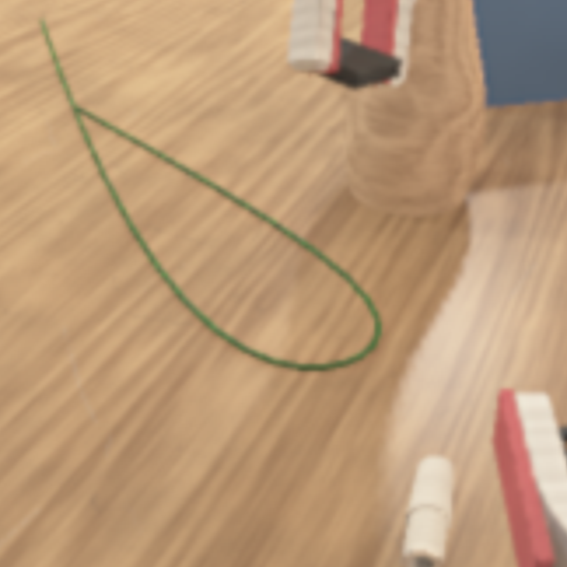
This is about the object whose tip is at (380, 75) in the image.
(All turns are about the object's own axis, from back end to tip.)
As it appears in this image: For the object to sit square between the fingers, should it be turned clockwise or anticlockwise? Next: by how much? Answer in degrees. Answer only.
Clockwise, 19°
